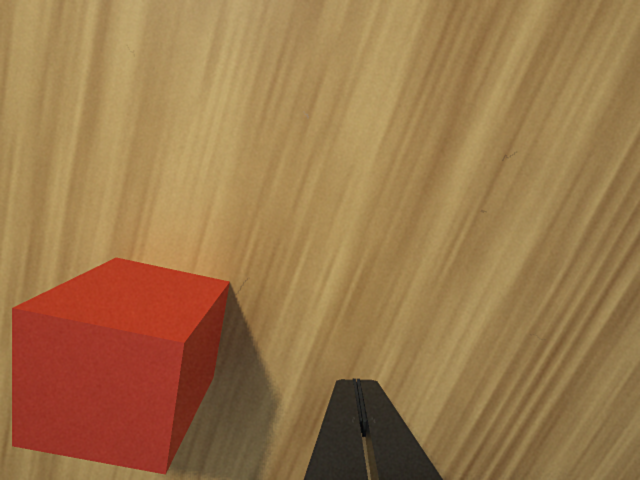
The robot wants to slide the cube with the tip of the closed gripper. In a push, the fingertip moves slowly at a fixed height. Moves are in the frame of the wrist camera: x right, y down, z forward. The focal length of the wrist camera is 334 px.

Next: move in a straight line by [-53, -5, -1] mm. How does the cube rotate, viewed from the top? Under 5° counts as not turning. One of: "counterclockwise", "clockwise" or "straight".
clockwise
